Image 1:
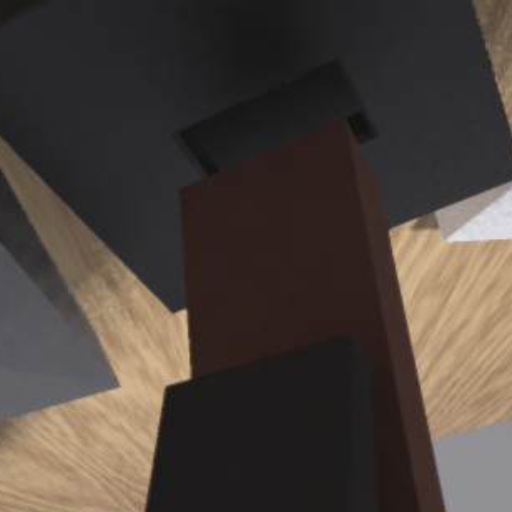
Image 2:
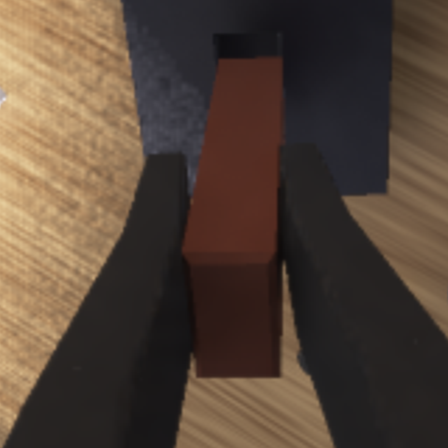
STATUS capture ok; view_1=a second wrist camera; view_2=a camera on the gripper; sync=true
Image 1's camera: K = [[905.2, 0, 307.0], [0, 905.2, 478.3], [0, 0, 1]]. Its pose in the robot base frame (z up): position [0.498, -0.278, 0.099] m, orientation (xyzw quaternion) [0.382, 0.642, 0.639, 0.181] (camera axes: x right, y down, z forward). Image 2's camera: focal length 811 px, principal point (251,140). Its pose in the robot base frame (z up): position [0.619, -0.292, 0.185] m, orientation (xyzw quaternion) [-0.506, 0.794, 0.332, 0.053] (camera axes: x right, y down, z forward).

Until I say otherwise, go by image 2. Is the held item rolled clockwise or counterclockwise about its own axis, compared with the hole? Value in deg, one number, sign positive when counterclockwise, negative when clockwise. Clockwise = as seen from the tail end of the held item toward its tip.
-1

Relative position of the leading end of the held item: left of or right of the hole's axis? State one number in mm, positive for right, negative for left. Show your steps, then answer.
Tip at (253,107), hole at (250,86)
Gap along the axis ≈ 10.3 mm
Pushed straight in, it lands at (255,86)
Its miss has a component of 5.3 px right
Scale that way ≈ 4.33 px/mm
Offset = 5.3 / 4.33 = 1.2 mm
=> 1.2

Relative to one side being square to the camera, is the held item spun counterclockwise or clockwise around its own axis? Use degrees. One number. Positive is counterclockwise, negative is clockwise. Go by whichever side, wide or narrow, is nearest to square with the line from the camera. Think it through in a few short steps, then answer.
Across its tip, its midline runs from (228,107) to (278,106)
Square to the camera, that would run from (228,104) to (278,109)
So it's rolled about 8° counterclockwise
=> 8
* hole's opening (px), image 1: (276,135)
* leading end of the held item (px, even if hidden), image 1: (279,181)
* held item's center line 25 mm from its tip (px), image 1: (299,324)
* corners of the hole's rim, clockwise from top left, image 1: (177,136), (337,62), (372,134), (223,198)
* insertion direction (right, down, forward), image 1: [-0.11, -0.88, 0.47]
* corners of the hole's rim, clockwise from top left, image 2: (216,37), (277,34), (282,132), (224,134)
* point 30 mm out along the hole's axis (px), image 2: (243,153)
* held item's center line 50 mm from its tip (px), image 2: (240,246)
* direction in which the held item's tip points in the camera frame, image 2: [0.05, -0.50, 0.86]
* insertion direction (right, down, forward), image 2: [0.05, -0.50, 0.86]
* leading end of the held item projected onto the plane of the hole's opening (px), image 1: (272,129)
